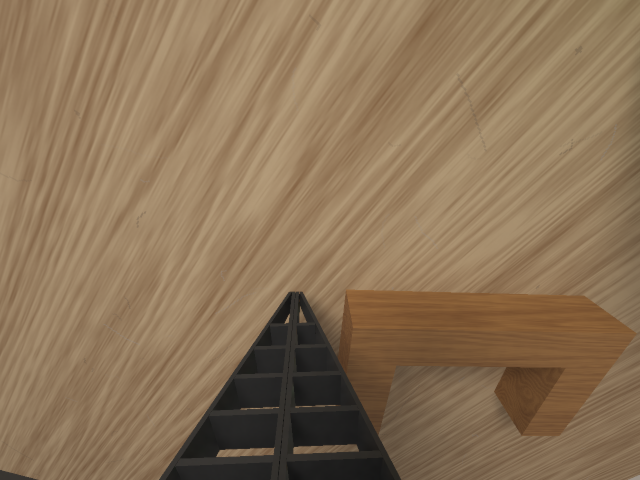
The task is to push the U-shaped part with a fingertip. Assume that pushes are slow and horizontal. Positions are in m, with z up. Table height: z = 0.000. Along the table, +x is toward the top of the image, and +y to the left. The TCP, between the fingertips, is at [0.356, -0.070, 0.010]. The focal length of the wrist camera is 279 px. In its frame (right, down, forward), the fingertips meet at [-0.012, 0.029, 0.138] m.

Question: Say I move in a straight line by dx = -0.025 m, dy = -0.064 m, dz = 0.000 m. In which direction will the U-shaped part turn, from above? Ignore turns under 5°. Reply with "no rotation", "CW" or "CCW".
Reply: no rotation

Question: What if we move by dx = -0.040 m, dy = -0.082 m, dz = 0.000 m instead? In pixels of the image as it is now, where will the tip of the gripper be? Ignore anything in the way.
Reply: [444, 352]

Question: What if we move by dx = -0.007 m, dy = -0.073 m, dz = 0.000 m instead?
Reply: [439, 306]

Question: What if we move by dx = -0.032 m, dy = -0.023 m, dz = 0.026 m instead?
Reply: [346, 388]

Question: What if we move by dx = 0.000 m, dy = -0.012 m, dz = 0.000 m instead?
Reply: [320, 298]

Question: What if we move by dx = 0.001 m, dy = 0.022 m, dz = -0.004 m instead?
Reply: [252, 294]

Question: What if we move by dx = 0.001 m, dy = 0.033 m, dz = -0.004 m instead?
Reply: [230, 293]
